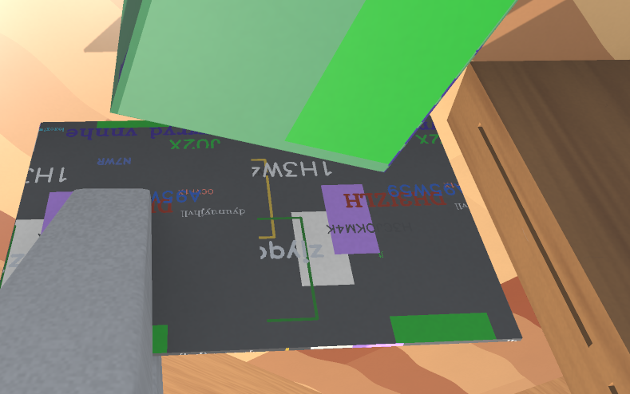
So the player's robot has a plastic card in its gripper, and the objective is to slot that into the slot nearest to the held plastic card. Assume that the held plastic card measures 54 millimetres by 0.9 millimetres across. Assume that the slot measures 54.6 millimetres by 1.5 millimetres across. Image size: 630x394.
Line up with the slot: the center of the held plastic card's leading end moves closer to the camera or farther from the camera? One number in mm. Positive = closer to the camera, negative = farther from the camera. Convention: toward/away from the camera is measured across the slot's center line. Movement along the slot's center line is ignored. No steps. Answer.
-2.9
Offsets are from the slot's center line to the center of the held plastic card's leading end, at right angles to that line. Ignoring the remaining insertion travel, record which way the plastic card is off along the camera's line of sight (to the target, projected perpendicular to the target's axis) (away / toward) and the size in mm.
Toward, 2.9 mm
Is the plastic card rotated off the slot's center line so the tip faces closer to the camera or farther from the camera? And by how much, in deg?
Closer, 1 degree
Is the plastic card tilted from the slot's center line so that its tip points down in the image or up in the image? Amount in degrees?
0 degrees
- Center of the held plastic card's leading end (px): (469, 210)
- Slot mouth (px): (525, 217)
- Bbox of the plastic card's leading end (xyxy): [431, 119, 520, 333]
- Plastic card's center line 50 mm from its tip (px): (210, 217)
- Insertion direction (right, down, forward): [1.00, -0.02, 0.07]
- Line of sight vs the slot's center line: 61 degrees
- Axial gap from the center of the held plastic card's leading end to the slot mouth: 12.9 mm
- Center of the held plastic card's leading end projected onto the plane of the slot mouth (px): (533, 208)
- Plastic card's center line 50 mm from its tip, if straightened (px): (210, 217)
